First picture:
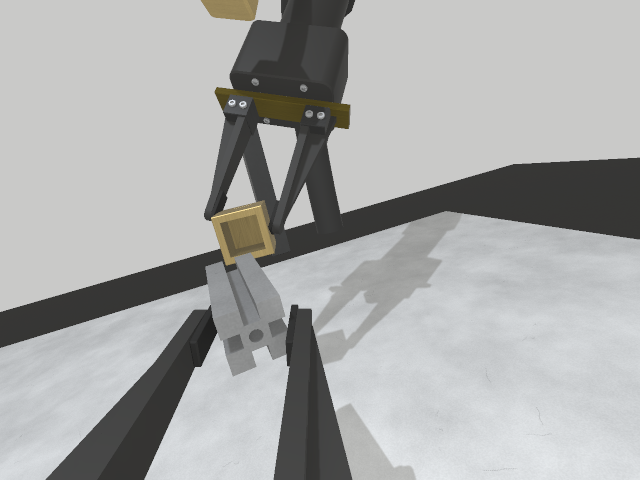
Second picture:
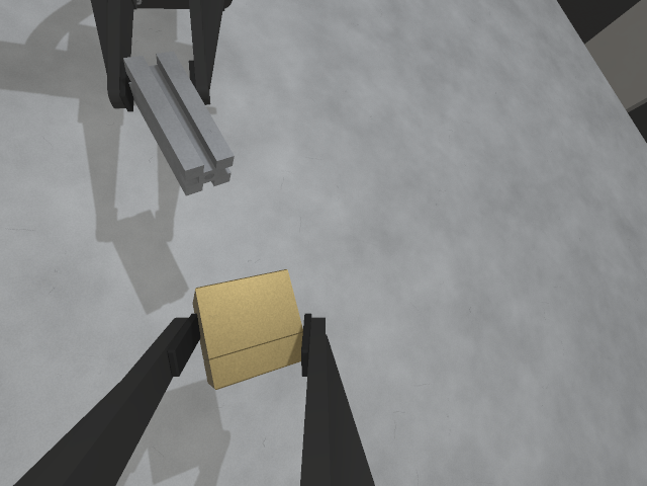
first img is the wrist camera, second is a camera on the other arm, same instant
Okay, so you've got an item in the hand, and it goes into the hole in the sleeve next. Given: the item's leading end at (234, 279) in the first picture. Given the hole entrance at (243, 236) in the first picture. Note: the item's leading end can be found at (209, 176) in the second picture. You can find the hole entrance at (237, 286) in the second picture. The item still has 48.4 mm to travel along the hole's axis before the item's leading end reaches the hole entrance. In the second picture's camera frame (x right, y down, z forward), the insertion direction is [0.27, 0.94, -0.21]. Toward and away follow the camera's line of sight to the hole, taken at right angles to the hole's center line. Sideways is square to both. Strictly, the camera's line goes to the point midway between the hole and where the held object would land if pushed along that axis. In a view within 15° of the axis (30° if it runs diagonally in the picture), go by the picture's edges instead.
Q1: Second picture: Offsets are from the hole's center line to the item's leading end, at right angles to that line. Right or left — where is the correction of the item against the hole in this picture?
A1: Right

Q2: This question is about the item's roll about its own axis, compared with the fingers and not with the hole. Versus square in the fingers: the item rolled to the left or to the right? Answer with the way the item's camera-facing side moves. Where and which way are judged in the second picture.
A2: Right

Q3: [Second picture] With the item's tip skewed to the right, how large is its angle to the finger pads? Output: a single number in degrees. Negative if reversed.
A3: +21

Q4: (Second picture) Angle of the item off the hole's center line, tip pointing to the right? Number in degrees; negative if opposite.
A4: +15

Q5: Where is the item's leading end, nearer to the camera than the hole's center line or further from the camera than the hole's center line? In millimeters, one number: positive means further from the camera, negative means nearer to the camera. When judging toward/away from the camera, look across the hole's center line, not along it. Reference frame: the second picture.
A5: +9.8

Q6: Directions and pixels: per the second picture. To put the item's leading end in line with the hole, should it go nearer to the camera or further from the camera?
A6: Nearer
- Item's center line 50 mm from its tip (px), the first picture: (253, 329)
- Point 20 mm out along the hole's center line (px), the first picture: (238, 244)
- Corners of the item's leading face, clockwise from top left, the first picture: (205, 266), (250, 252), (261, 292), (218, 307)
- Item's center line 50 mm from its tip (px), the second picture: (156, 81)
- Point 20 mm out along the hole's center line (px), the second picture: (225, 233)
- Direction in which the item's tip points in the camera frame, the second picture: [0.51, 0.85, -0.14]
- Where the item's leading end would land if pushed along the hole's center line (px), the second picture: (234, 291)
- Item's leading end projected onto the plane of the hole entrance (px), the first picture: (247, 252)

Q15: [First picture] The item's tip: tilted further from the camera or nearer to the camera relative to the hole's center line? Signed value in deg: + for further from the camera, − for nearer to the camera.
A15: +8

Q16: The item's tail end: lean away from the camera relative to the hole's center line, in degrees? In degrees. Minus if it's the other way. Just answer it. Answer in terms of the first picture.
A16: -8

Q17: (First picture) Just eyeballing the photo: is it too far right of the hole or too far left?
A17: It's too far right.

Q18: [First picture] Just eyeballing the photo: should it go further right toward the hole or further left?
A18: It should go further left.
